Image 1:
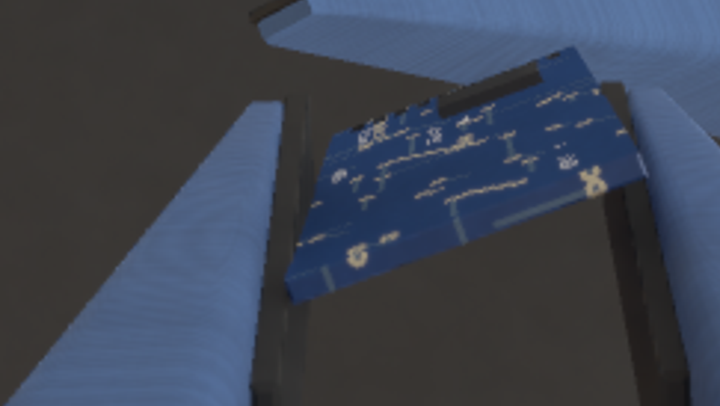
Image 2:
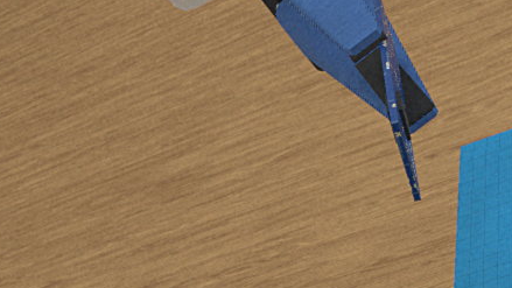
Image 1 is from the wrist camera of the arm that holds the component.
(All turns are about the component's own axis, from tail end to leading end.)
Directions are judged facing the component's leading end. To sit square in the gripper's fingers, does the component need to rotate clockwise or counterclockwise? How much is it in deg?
Counterclockwise, 18.2 degrees
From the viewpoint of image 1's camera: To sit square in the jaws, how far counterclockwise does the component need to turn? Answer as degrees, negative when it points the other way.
-18.2
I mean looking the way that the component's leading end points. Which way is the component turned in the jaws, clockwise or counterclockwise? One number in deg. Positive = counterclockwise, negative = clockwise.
+18.2
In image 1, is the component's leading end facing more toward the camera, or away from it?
Away
